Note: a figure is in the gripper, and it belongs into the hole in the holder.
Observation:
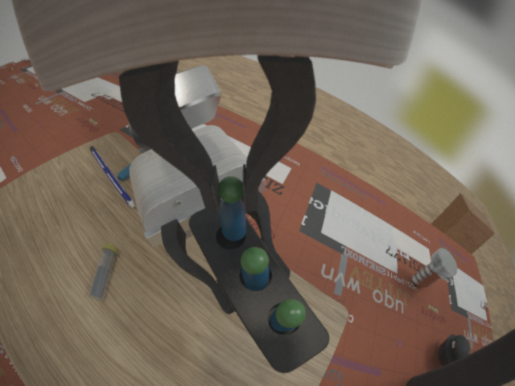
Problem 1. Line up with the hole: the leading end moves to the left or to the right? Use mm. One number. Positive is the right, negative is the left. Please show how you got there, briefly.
Leading end at [234, 230], hole at [230, 235]
Gap along the axis ≈ 1.4 mm
Pushed straight in, it lands at [234, 231]
Its miss has a component of 4.5 px to the right
Scale that way ≈ 1.68 px/mm
Offset = 4.5 / 1.68 = 2.7 mm
Final answer: -2.7
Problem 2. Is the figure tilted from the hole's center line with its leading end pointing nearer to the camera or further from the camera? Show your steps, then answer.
If it were straight, the figure would be seen about 27° from end-on
It's seen about 30° from end-on
Its back end leans 30 - 27 = 3° further from the camera, so its leading end points nearer to the camera
Final answer: Nearer
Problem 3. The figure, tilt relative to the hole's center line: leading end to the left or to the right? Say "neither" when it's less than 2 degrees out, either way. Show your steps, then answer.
Leading end at [234, 230]
30 mm back along its center line: [231, 199]
If it were straight, that would be at [228, 202]
The difference has a component of 4.3 px to the right
At about 2.07 px/mm, that's 4.3 / 2.07 = 2.1 mm
Its back end leans asin(2.1 / 30) = 4° that way, so its leading end points to the left
Final answer: Left
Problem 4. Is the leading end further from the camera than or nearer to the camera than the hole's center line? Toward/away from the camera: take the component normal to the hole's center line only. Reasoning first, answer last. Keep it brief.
Leading end at [234, 230], hole at [230, 235]
Gap along the axis ≈ 1.4 mm
Pushed straight in, it lands at [234, 231]
Its miss has a component of 3.0 px further from the camera
Scale that way ≈ 1.5 px/mm
Offset = 3.0 / 1.5 = 2.0 mm
Final answer: Further
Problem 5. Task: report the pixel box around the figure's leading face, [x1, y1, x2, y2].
[223, 221, 244, 240]
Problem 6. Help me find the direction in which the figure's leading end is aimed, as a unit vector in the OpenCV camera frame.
[-0.04, 0.64, 0.77]
